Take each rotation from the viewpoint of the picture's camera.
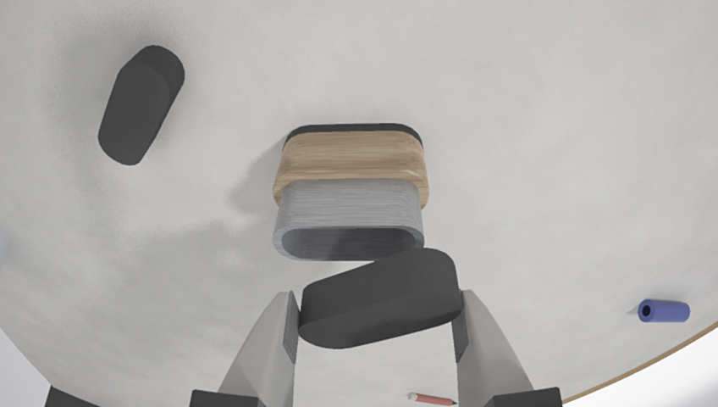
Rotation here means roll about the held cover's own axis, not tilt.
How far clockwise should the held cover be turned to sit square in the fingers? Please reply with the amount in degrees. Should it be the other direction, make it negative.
30
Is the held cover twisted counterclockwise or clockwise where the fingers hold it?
Counterclockwise
